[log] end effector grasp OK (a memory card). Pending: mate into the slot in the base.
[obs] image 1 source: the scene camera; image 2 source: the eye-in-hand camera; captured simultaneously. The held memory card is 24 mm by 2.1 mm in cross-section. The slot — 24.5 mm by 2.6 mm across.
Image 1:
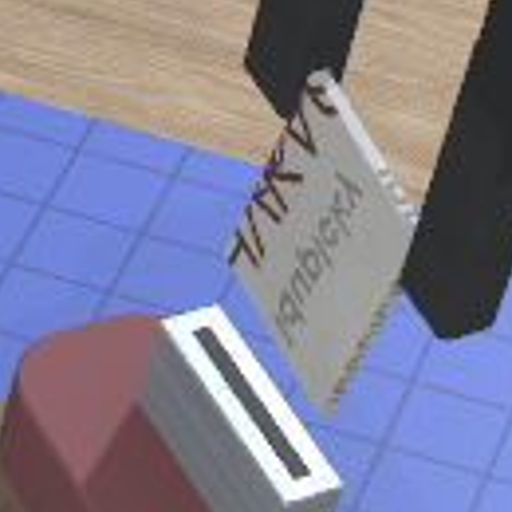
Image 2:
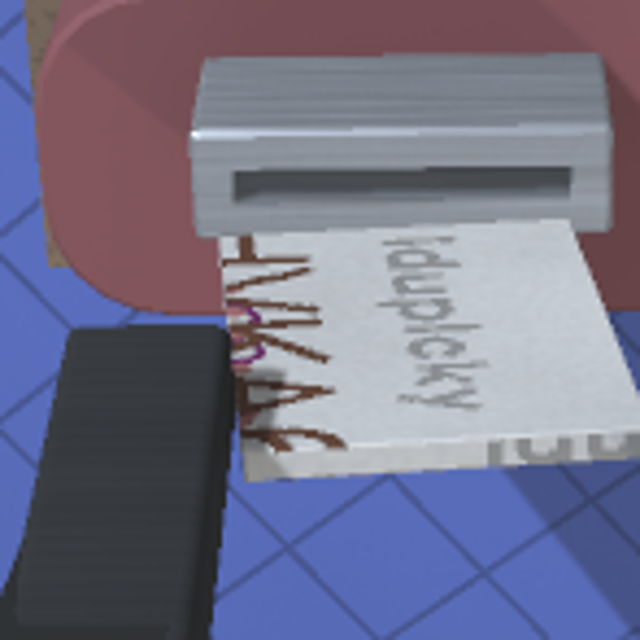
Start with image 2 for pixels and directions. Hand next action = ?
Swing the memory card's back end 6° left and 3° to the far side, pivoting on its leading end. Move the memory card 1.0 mm to the far side. Then guide it straight in.
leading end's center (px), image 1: (277, 332)
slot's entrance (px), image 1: (250, 401)
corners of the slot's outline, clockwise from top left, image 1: (190, 330), (209, 325), (312, 474), (293, 480)
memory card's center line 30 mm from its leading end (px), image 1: (365, 165)
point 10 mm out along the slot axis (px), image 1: (269, 344)
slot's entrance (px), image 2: (402, 184)
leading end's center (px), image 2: (394, 240)
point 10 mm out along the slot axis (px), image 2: (400, 246)
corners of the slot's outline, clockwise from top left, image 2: (231, 170), (571, 165), (571, 198), (233, 203)
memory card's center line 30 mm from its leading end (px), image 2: (444, 439)
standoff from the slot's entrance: 11.2 mm
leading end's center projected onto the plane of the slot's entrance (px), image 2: (396, 172)
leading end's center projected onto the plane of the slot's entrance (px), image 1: (256, 397)
